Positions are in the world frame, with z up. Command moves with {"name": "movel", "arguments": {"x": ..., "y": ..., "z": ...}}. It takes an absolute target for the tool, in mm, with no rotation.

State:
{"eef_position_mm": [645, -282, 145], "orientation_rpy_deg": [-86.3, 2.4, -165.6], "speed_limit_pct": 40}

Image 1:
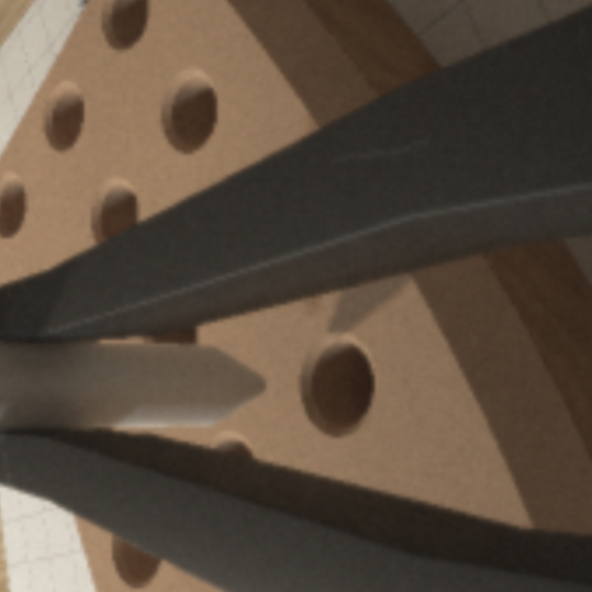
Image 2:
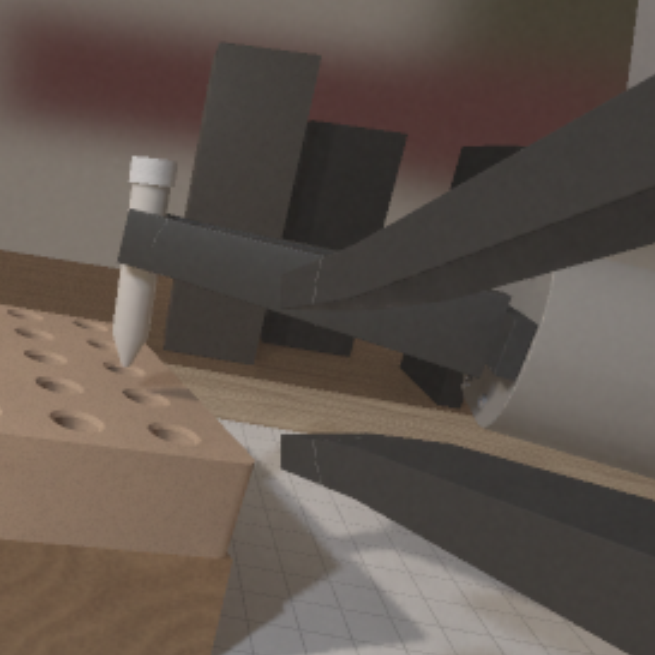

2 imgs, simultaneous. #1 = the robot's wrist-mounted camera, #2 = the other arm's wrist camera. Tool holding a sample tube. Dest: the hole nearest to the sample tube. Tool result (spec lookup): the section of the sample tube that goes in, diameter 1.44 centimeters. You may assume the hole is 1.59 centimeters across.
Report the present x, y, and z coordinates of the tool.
[645, -282, 145]
